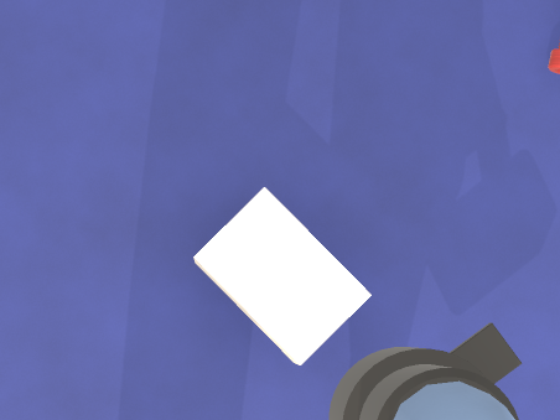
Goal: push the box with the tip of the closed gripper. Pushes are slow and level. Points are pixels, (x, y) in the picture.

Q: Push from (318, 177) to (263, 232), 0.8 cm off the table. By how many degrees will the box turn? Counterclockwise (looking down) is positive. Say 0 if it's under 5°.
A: 29
